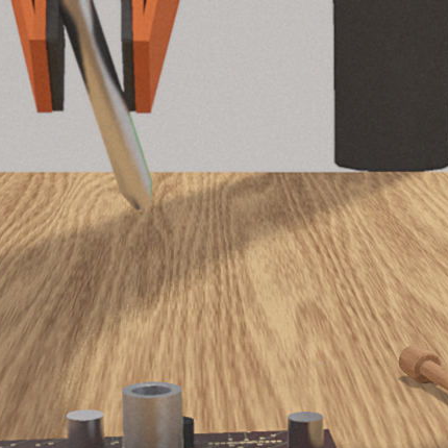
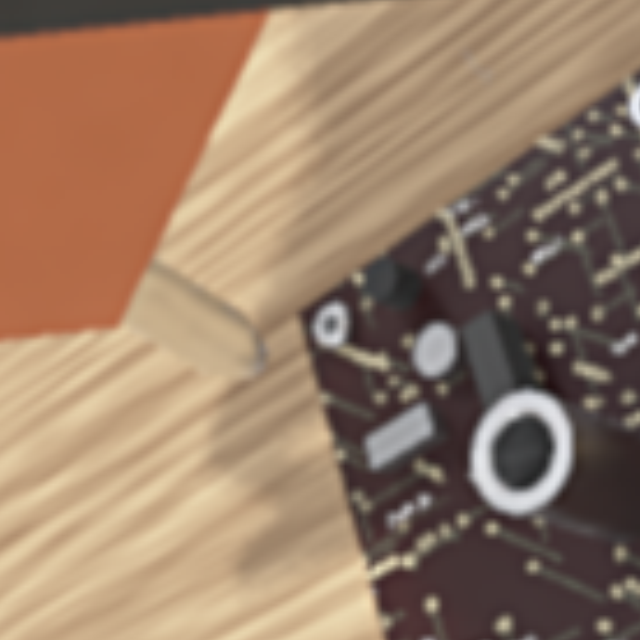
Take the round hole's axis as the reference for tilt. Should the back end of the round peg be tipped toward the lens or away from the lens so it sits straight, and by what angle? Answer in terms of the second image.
Toward the lens, 11°

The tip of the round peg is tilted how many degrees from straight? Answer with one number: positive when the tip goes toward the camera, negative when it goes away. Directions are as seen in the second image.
+11°

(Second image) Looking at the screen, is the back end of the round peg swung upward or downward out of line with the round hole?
upward

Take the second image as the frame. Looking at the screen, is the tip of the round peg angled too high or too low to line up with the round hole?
Too low
